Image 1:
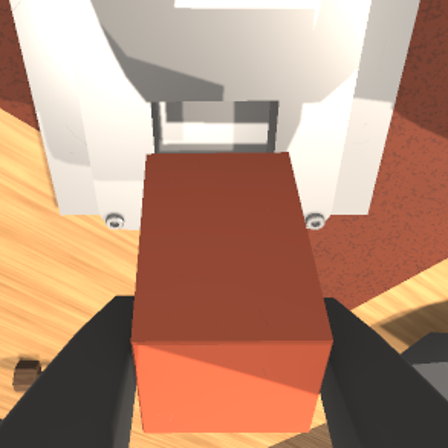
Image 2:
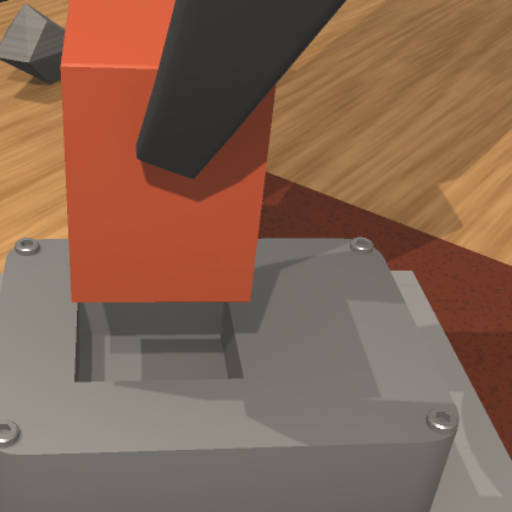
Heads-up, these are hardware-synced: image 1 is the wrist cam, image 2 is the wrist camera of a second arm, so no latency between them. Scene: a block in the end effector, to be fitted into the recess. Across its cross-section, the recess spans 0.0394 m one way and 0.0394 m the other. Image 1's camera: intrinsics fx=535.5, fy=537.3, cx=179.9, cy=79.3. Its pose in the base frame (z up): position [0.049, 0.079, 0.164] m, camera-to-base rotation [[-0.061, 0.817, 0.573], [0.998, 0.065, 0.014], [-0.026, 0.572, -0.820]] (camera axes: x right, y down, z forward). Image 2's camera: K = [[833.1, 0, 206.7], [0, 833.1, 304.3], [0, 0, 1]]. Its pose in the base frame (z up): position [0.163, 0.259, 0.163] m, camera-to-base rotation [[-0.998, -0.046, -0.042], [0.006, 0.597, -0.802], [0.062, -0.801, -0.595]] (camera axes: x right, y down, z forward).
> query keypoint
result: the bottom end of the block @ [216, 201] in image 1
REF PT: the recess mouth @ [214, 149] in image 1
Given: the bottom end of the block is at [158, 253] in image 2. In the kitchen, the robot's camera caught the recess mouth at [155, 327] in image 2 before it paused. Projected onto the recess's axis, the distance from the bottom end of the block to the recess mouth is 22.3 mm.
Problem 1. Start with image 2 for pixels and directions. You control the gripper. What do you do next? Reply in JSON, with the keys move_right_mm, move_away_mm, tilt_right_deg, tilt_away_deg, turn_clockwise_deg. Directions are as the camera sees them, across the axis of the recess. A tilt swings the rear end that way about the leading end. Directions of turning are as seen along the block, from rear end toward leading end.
{"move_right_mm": 0.0, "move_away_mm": -0.1, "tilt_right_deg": 0, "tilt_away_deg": 1, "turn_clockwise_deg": -1}
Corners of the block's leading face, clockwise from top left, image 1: [148, 153], [286, 152], [275, 242], [154, 243]
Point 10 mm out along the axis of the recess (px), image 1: [215, 171]
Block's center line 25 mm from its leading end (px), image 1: [220, 275]
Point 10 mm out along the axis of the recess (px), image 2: [156, 295]
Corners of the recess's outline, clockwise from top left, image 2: [78, 283], [224, 281], [243, 378], [74, 382]
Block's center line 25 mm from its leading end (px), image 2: [161, 157]
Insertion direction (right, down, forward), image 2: [-0.06, 0.80, 0.60]
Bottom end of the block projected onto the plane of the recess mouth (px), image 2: [155, 327]
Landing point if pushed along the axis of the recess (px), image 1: [214, 149]

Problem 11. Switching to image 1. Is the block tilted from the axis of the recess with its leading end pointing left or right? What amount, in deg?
1.3° left
